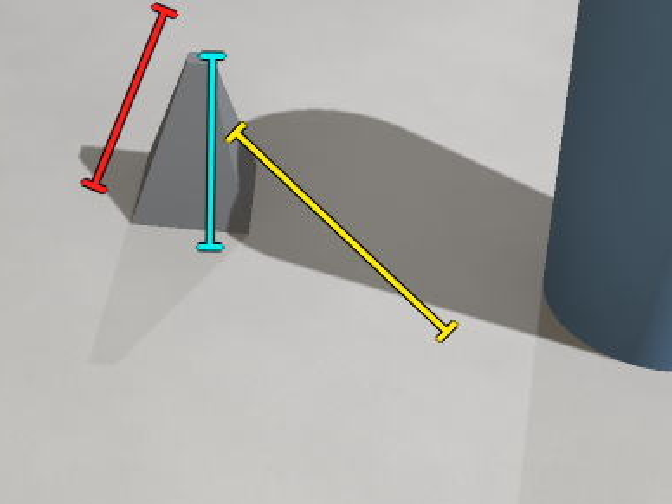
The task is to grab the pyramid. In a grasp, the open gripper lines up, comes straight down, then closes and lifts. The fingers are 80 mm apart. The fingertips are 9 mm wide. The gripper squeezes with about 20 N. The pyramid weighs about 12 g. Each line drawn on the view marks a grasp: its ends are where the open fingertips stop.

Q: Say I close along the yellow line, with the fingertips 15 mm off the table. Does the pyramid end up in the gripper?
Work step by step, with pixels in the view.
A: Open fingertips: (235, 132) and (446, 331)
Way in: a finger hits the pyramid at (222, 83).
Answer: No
